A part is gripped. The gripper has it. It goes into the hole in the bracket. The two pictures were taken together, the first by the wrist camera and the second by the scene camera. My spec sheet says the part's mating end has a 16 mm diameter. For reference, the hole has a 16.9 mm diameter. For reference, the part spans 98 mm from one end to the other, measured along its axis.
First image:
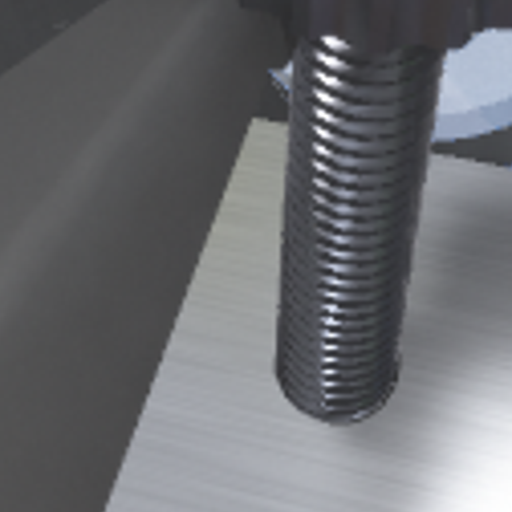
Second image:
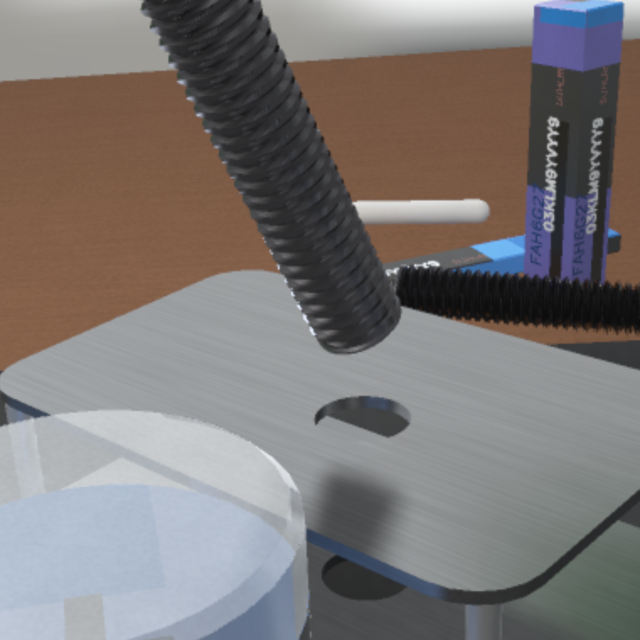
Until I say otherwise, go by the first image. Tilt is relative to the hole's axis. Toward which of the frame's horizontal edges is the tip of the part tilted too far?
Toward the bottom edge
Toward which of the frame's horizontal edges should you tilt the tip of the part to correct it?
Toward the top edge
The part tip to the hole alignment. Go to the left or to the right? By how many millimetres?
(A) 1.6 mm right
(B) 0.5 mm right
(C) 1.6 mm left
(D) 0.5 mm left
C
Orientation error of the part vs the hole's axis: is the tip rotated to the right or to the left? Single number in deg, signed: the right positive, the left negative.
-11
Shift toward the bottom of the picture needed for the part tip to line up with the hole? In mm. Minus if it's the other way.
-3.4
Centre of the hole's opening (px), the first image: (340, 363)
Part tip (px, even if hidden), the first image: (334, 371)
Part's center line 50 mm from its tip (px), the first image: (359, 135)
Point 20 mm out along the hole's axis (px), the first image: (317, 340)
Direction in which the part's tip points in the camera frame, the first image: [-0.07, 0.68, 0.73]
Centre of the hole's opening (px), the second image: (362, 417)
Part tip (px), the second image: (359, 325)
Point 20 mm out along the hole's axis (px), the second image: (359, 312)
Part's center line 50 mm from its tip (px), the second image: (238, 81)
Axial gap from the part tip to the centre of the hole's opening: 16.1 mm
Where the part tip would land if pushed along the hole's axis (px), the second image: (362, 408)
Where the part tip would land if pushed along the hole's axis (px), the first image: (352, 387)
